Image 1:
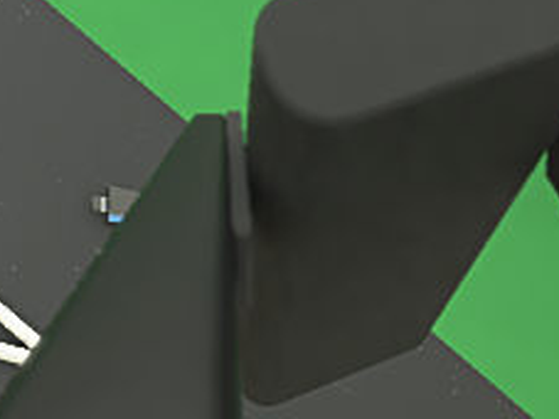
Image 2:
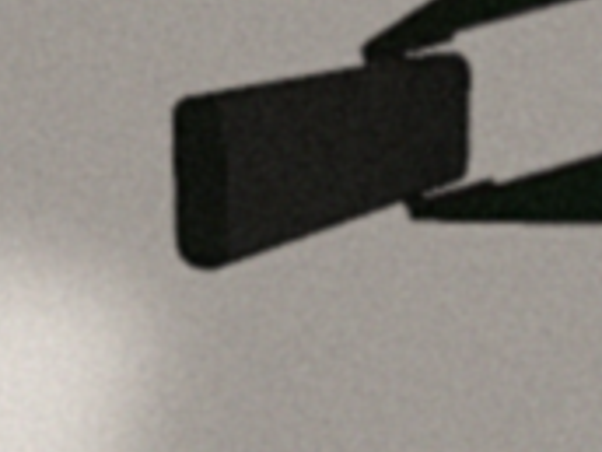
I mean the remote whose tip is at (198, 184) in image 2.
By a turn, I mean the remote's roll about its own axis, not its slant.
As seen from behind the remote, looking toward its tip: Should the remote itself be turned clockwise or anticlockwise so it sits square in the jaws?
clockwise
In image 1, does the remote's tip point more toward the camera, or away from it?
away
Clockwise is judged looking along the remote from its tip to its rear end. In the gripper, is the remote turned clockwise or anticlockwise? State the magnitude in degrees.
19 degrees clockwise
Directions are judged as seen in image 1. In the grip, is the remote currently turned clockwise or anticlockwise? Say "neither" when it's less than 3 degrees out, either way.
anticlockwise
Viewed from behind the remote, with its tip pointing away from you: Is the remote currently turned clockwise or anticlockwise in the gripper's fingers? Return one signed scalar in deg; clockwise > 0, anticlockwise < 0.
-19
